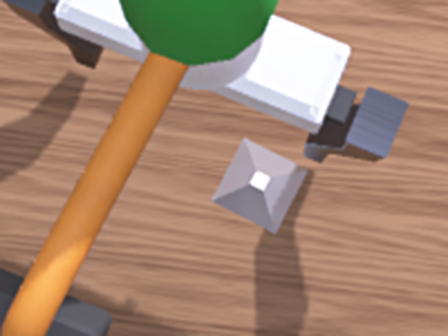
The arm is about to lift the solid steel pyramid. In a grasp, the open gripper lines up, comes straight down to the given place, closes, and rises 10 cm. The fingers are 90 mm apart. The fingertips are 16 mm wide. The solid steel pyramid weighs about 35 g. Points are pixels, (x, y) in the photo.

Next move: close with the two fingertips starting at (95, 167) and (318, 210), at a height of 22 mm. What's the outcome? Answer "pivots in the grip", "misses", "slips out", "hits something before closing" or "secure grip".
misses
